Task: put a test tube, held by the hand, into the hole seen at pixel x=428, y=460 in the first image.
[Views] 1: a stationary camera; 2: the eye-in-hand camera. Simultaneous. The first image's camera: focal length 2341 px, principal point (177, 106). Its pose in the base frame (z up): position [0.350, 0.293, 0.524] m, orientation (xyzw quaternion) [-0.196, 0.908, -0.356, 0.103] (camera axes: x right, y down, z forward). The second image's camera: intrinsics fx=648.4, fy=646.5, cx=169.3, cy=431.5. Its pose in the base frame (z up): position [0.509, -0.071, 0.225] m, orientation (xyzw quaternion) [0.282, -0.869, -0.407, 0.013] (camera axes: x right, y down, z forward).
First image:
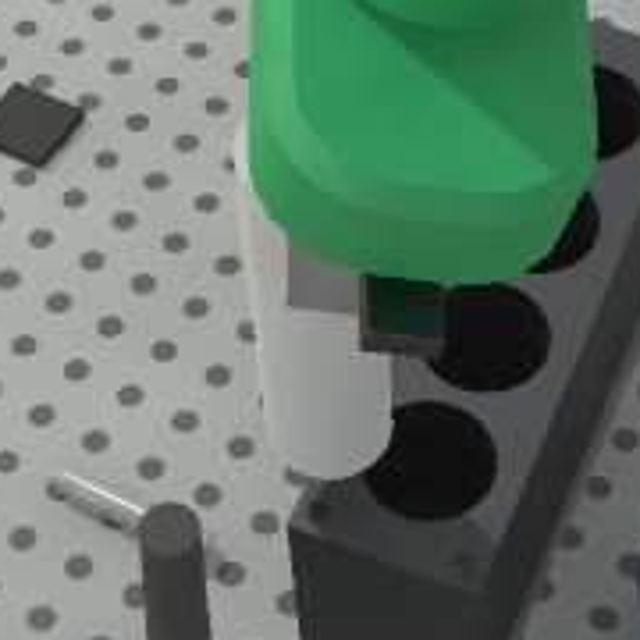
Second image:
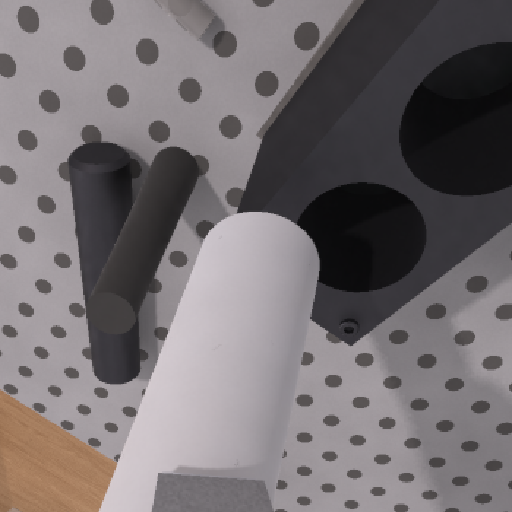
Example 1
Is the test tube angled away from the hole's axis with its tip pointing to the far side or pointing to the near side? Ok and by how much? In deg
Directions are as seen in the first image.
0°
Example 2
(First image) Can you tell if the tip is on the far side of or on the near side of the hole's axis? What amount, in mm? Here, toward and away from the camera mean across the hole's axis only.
0 mm
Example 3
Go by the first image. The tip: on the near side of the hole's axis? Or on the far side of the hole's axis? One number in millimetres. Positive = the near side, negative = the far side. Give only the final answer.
0
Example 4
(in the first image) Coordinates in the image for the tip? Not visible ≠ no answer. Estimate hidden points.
(329, 426)
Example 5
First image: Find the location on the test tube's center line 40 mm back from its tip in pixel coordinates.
(321, 330)
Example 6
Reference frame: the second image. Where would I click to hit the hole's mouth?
(358, 241)
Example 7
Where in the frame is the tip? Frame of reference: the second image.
(259, 262)
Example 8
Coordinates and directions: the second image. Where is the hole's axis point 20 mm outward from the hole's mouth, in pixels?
(350, 292)
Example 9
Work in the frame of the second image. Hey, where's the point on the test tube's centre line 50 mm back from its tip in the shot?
(213, 421)
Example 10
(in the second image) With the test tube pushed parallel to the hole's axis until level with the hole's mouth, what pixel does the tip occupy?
(271, 220)
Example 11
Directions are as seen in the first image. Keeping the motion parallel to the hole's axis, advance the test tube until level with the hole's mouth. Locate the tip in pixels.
(332, 463)
